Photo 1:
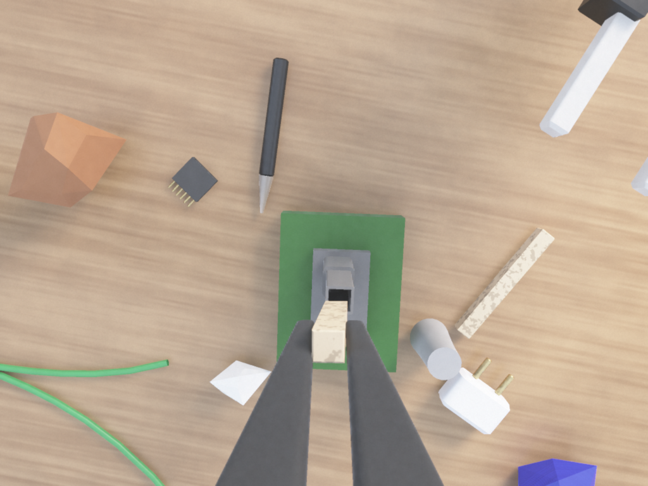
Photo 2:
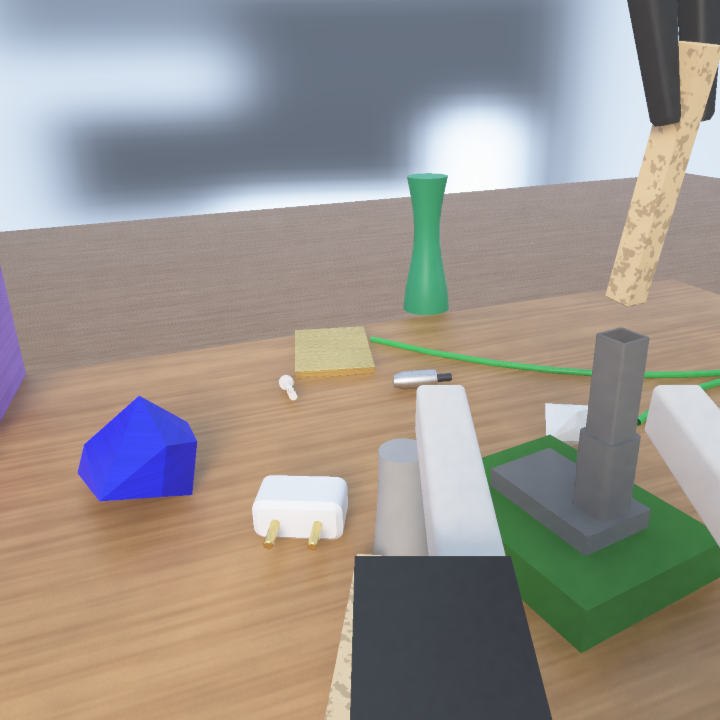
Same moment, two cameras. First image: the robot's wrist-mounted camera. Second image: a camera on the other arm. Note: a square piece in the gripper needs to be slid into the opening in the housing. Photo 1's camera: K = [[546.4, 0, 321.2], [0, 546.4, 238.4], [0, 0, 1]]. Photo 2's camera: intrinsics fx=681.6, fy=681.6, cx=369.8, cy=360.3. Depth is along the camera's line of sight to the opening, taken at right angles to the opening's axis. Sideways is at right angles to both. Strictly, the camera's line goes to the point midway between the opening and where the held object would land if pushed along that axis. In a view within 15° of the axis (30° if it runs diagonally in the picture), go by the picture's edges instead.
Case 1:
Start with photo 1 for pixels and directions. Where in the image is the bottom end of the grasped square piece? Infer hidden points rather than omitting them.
[336, 311]

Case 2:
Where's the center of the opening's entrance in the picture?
[339, 300]

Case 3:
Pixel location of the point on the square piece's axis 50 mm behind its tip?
[332, 328]

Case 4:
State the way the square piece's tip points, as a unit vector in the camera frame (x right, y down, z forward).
[0.06, 0.01, 1.00]

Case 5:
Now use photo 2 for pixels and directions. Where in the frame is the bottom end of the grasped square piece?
[625, 300]

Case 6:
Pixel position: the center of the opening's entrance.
[622, 335]

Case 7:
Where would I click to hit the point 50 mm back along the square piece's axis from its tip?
[665, 160]

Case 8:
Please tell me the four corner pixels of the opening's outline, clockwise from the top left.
[600, 334], [621, 328], [645, 337], [624, 343]

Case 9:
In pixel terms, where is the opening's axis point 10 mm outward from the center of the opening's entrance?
[626, 309]

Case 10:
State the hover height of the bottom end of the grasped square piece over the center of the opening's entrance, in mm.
13 mm

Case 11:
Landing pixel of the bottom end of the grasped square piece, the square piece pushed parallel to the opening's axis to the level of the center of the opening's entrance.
[620, 333]

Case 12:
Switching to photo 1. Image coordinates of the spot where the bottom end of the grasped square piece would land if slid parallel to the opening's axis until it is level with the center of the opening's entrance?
[336, 304]

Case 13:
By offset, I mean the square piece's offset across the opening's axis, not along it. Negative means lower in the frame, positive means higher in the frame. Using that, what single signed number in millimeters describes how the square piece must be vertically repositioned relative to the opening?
+2 mm

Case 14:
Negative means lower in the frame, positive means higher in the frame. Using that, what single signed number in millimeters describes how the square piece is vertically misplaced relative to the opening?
-2 mm

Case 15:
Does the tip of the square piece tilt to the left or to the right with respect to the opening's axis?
right

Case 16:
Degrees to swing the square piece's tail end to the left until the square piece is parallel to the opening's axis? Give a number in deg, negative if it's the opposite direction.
-2

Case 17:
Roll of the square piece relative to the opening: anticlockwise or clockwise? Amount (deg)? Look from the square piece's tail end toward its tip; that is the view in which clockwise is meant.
anticlockwise, 2°

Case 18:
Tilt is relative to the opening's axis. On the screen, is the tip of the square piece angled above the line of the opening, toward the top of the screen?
No

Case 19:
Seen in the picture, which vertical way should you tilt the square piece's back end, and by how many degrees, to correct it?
Down, 8°

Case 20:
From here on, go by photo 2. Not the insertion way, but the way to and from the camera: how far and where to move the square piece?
3 mm closer to the camera

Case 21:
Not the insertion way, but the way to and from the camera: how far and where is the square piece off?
3 mm too far from the camera
